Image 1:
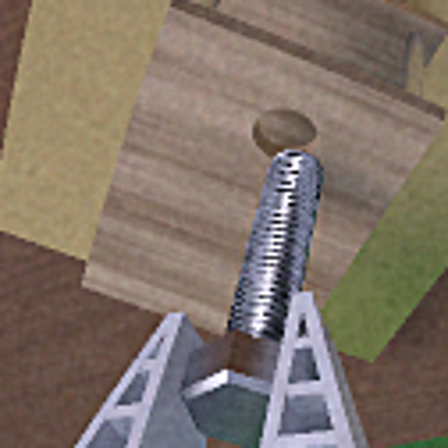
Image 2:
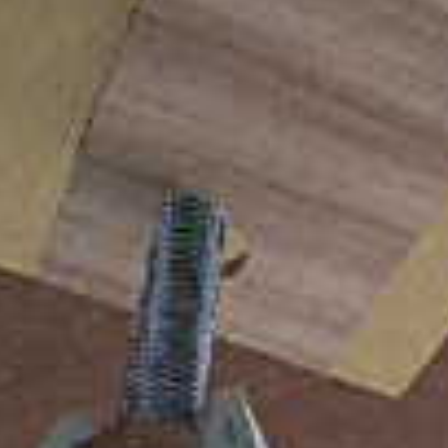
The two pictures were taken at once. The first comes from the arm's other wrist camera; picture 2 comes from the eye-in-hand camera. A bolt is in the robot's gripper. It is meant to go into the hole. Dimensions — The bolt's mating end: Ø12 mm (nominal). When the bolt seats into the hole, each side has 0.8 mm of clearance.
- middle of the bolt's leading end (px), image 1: (296, 170)
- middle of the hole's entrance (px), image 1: (284, 135)
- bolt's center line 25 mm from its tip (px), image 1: (277, 252)
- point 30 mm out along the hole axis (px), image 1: (258, 233)
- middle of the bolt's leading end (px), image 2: (191, 219)
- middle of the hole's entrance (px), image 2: (209, 250)
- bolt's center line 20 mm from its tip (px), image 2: (178, 297)
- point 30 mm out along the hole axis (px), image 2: (192, 373)
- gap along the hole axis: 2 mm
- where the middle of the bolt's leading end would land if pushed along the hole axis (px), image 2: (192, 213)
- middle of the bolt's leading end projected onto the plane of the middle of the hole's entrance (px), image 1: (297, 166)
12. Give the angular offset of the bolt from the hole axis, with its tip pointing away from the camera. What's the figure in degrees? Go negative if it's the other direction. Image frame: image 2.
0
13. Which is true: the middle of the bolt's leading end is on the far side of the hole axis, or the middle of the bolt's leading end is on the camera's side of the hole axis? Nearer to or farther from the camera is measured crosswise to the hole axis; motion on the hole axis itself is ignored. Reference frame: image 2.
camera's side
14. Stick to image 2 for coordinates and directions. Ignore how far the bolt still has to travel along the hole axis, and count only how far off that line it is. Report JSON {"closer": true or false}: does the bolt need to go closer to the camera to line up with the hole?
{"closer": false}
